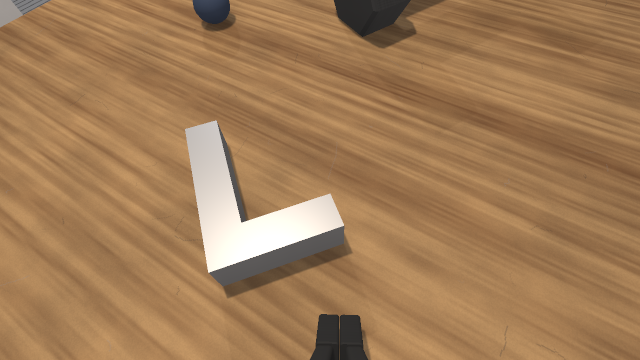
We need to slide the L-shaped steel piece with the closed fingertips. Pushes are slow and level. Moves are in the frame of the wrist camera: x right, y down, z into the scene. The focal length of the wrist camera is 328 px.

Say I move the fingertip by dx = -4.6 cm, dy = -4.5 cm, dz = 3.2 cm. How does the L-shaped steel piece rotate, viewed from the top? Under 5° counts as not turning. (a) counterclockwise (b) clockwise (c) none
c
